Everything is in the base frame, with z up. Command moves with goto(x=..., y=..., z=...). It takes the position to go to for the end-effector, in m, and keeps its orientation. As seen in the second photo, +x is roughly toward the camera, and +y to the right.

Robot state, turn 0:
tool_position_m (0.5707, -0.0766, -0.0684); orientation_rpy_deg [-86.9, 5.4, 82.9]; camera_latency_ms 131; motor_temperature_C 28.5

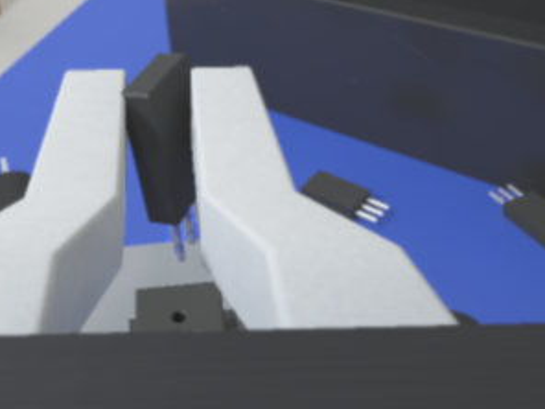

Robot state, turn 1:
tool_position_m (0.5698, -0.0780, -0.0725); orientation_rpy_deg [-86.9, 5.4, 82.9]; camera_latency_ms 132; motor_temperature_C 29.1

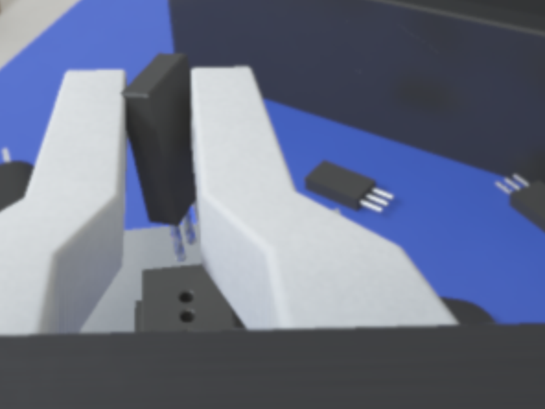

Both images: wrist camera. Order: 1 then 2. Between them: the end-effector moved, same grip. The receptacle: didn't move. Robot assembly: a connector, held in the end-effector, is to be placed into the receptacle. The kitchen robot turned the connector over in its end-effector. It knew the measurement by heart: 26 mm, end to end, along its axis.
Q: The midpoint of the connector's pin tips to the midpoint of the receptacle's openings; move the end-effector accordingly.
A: goto(x=0.5728, y=-0.0801, z=-0.0819)

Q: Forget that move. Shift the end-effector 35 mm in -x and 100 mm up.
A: goto(x=0.5348, y=-0.0780, z=0.0275)

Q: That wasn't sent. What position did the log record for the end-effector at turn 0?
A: (0.5707, -0.0766, -0.0684)
